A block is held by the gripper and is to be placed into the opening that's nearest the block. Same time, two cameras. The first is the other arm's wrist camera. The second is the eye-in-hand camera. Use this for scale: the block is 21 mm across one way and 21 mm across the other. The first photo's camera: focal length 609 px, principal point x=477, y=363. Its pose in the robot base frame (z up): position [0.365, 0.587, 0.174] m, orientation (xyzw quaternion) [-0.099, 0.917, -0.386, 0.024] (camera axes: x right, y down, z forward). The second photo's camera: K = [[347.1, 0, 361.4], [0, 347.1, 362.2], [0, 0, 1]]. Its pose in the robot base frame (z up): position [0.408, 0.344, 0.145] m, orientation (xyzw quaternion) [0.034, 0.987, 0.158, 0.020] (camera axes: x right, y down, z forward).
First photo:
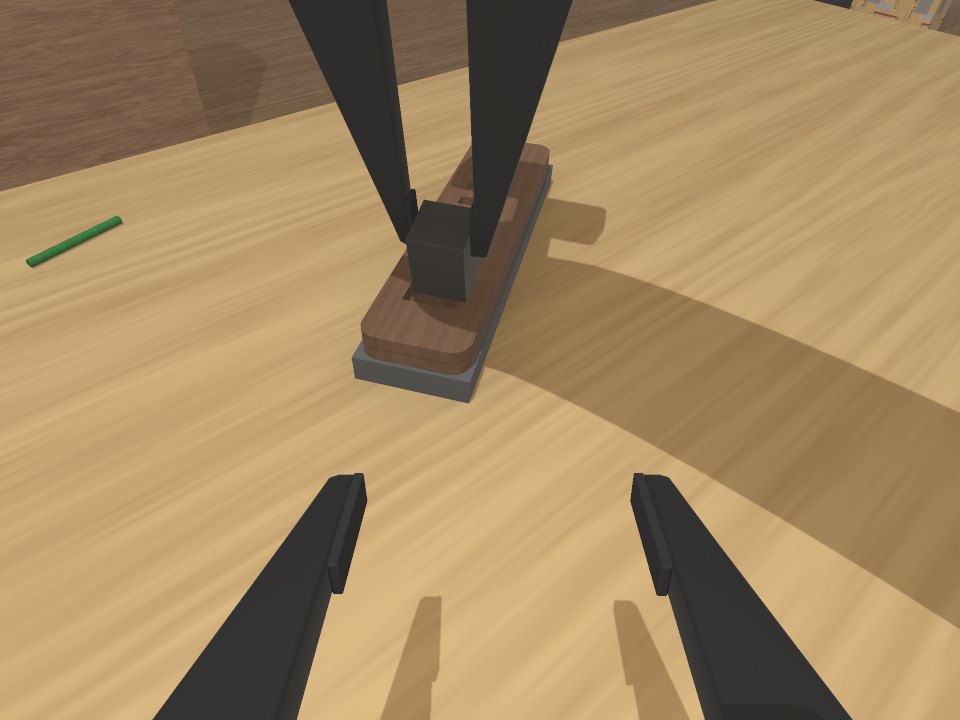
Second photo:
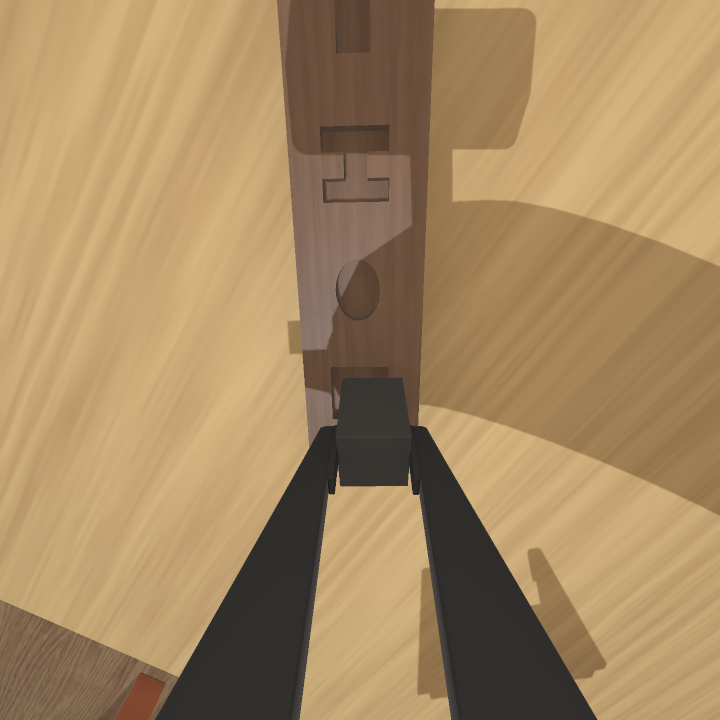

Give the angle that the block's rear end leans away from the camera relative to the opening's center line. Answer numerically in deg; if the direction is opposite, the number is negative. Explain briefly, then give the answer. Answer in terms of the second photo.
If it were straight, the block would be seen about 25° from end-on
It's seen about 38° from end-on
Its rear end leans 38 - 25 = 13° farther from the camera, so its leading end points closer to the camera
=> +13
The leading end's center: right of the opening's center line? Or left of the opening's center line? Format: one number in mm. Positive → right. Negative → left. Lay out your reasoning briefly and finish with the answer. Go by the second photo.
Leading end at x=372, y=401, opening at x=359, y=393
Gap along the axis ≈ 6.3 mm
Pushed straight in, it lands at x=372, y=394
Its miss has a component of 12.5 px right
Scale that way ≈ 2.62 px/mm
Offset = 12.5 / 2.62 = 4.8 mm
=> +4.8
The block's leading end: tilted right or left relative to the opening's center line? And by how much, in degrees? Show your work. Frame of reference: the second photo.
Leading end at x=372, y=401
20 mm back along its center line: x=373, y=440
If it were straight, that would be at x=372, y=428
The difference has a component of 1.5 px right
At about 3.2 px/mm, that's 1.5 / 3.2 = 0.5 mm
Its rear end leans asin(0.5 / 20) = 1° that way, so its leading end points left
=> 1 deg left
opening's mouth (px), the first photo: x=436, y=288
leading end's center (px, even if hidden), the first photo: x=447, y=277
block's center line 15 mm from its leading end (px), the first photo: x=445, y=251
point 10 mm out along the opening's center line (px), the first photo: x=436, y=267
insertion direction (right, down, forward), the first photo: [-0.03, 0.71, 0.70]
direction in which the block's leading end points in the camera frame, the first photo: [0.02, 0.53, 0.85]
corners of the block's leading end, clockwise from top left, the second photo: x=343, y=378, x=400, y=378, x=398, y=421, x=346, y=422
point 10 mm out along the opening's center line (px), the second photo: x=358, y=404
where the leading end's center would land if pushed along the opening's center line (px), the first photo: x=447, y=290
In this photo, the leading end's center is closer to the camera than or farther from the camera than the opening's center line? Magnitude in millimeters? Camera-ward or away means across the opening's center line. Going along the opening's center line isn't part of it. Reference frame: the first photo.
1.7 mm closer
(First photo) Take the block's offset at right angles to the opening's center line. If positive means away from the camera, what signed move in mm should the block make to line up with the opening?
+1.7 mm
